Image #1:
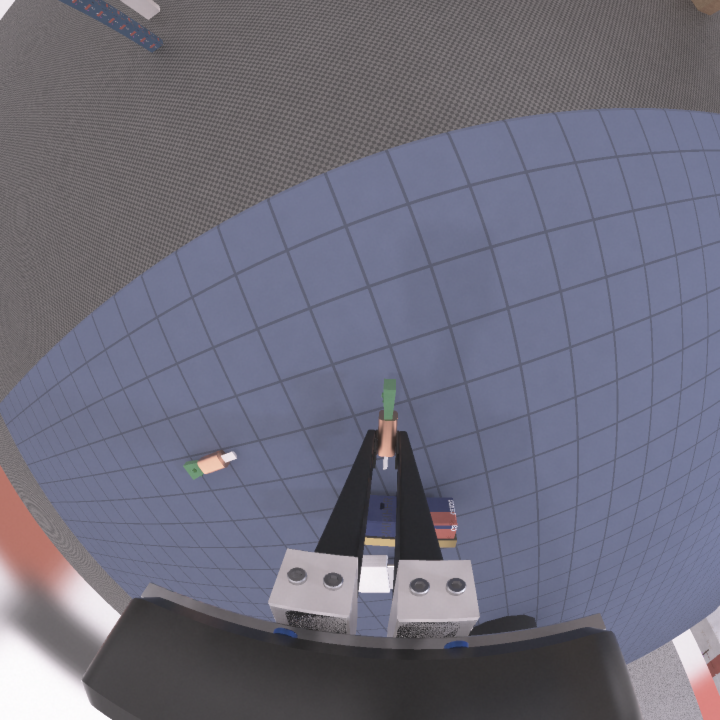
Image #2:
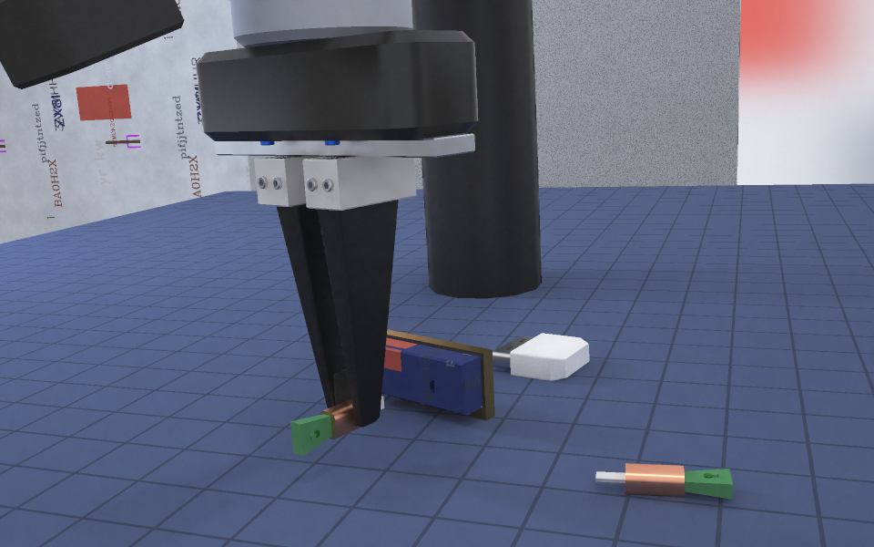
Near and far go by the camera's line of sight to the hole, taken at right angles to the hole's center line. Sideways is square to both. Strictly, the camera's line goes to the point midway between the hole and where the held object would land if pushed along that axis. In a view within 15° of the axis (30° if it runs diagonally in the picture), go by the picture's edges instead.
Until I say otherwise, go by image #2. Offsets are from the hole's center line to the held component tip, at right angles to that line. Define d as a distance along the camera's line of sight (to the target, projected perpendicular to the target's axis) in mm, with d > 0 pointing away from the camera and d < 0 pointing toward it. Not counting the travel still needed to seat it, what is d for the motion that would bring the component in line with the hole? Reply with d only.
1
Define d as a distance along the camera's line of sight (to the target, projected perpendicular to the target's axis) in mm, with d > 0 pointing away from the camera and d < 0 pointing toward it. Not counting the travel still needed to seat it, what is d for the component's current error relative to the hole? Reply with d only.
-1
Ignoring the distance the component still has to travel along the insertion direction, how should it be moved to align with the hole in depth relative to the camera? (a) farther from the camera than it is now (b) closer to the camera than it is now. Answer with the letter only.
a
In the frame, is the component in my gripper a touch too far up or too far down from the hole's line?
up
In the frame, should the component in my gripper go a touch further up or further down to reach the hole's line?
down
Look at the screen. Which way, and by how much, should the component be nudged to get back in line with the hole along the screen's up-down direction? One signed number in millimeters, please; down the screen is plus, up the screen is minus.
+2 mm
